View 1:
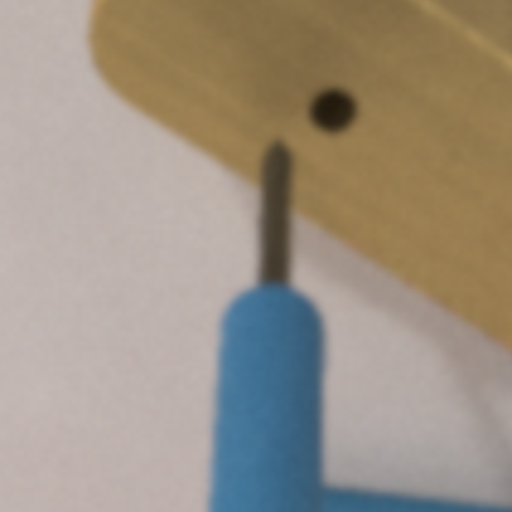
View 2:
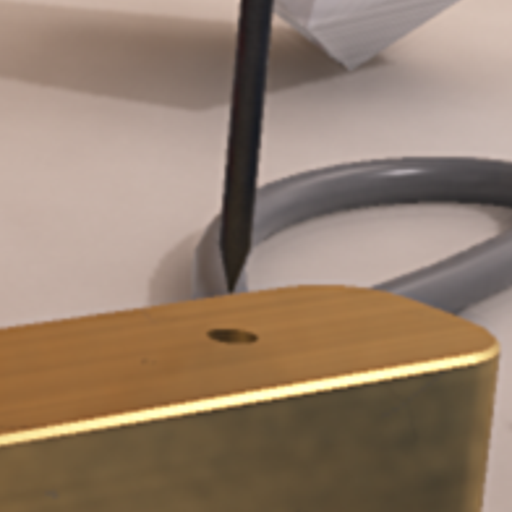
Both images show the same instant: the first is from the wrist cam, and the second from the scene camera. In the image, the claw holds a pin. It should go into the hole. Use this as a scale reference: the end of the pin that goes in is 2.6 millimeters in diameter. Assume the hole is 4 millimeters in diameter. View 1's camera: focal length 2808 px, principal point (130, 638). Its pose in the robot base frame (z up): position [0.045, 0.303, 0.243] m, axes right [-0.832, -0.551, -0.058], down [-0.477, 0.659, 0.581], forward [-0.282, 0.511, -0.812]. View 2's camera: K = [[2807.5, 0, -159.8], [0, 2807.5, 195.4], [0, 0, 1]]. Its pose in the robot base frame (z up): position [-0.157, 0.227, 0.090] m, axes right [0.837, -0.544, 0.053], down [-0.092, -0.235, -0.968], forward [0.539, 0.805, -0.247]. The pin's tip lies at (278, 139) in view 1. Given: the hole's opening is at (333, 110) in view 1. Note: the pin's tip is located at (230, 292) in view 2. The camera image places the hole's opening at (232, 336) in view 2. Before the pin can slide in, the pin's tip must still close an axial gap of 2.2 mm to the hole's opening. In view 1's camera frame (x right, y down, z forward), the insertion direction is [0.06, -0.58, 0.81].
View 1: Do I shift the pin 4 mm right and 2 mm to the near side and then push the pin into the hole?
Yes. It's already straight, so go ahead.
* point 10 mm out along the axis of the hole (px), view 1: (333, 164)
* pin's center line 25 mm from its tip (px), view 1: (273, 284)
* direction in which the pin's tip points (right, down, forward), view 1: [0.06, -0.58, 0.81]
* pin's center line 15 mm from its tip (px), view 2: (247, 109)
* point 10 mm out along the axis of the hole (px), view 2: (243, 212)
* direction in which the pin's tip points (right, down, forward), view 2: [-0.05, 0.97, 0.25]
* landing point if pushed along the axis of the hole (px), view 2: (228, 318)
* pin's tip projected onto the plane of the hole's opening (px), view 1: (279, 127)
